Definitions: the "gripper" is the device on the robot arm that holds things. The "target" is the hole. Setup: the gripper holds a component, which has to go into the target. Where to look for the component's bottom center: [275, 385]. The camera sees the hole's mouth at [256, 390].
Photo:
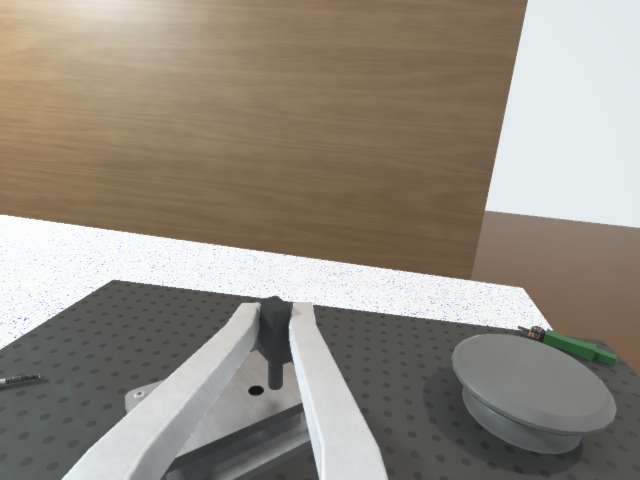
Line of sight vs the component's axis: 52 deg
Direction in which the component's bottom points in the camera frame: [-0.04, 0.95, 0.30]
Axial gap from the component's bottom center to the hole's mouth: 6 mm
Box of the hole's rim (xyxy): [248, 385, 264, 395]
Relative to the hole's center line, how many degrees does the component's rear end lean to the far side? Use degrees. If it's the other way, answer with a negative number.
0
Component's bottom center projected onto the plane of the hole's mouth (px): [275, 396]
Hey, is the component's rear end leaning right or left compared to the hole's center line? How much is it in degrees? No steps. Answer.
Left, 2 deg
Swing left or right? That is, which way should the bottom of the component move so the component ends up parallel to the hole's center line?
Left
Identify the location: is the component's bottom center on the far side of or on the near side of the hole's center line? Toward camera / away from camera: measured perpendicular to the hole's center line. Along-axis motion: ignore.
Near side
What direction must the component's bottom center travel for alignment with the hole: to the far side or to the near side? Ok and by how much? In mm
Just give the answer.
Far side, 4 mm
